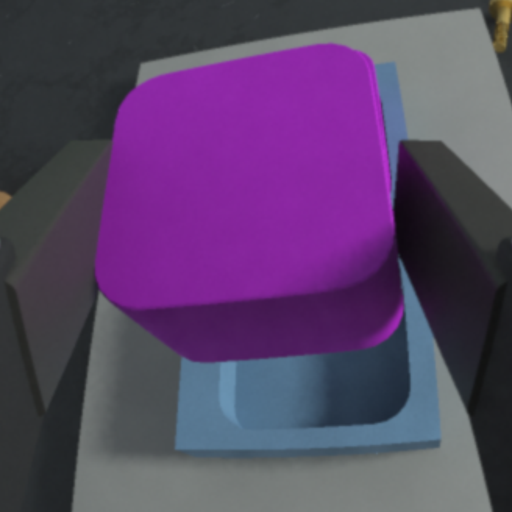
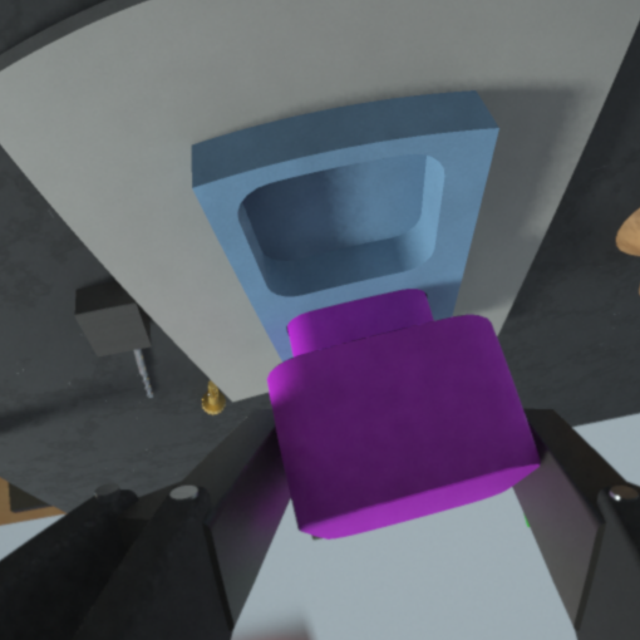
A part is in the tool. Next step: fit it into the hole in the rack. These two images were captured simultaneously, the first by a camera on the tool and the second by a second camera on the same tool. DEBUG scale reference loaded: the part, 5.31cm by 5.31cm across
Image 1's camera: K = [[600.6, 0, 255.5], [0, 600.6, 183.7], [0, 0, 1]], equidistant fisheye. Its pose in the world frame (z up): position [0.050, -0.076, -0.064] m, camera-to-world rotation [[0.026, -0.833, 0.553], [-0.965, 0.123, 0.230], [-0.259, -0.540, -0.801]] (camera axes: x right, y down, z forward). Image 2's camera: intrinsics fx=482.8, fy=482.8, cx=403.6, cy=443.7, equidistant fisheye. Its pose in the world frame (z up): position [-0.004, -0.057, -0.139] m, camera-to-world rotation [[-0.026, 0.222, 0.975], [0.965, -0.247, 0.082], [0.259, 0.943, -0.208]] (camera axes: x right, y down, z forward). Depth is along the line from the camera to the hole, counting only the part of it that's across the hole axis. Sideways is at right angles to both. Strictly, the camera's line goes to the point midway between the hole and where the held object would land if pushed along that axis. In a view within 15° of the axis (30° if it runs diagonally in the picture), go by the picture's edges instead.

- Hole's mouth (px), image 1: (311, 335)
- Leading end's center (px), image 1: (278, 245)
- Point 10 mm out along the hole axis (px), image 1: (305, 323)
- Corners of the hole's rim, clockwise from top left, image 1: (226, 259), (398, 241), (413, 421), (217, 430)
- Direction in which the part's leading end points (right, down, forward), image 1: [0.26, 0.52, 0.81]
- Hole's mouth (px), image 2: (347, 233)
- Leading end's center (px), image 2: (383, 379)
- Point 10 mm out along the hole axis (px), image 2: (354, 260)
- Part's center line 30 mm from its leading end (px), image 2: (414, 491)
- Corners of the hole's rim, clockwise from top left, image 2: (227, 194), (448, 149), (432, 266), (274, 302)
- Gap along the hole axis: 43.6 mm
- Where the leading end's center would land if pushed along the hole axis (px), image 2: (347, 247)
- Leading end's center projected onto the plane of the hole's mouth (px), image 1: (312, 313)
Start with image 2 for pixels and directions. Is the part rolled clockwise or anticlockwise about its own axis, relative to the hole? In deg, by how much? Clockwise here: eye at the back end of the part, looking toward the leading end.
Anticlockwise, 1 degree
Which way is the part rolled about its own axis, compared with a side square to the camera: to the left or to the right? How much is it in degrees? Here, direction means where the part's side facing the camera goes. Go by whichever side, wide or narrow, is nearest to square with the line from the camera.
Right, 3 degrees
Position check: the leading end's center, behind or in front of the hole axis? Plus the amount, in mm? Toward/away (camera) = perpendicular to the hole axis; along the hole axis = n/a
Behind, 6.7 mm
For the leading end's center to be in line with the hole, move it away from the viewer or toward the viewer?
Toward
